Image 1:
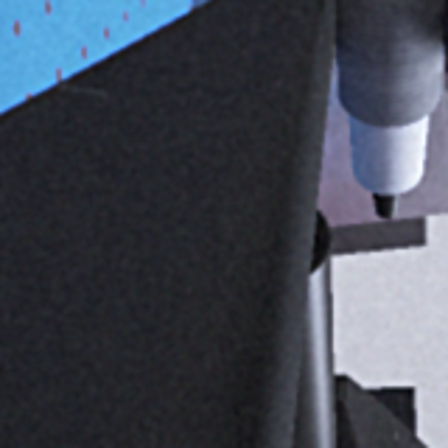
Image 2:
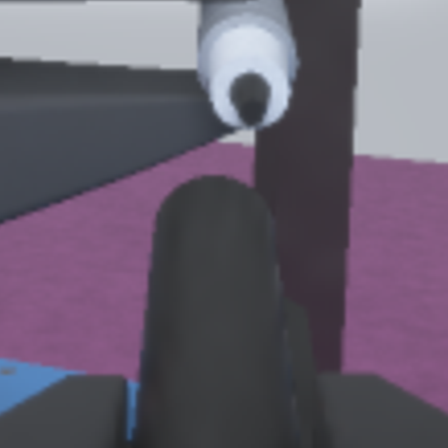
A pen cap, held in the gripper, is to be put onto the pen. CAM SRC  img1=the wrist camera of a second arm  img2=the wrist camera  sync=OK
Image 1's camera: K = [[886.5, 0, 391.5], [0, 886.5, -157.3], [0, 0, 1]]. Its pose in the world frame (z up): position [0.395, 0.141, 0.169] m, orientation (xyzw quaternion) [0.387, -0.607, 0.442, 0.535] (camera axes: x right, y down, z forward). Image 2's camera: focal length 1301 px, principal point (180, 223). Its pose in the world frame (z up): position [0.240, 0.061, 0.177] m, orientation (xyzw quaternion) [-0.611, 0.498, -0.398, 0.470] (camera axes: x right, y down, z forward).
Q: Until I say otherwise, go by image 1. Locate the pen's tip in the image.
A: (386, 210)
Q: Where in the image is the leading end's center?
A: (277, 237)
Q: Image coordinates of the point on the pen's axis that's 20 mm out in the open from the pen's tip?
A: (383, 345)
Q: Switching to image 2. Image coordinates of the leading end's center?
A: (213, 229)
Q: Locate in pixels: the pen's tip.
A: (252, 113)
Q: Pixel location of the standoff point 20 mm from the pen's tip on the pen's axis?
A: (262, 207)
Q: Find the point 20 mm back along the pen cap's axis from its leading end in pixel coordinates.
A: (214, 344)
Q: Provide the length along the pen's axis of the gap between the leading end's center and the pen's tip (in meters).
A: 0.0002
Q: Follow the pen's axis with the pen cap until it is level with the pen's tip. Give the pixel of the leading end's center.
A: (213, 228)
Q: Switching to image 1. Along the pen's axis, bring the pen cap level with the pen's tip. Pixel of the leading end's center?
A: (277, 236)
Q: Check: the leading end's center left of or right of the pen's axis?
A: left
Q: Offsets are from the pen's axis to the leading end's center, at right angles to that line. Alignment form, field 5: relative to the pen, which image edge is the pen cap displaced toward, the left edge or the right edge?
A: Left edge
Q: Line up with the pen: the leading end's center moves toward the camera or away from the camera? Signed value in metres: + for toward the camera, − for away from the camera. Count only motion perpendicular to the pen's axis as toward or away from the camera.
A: -0.0022
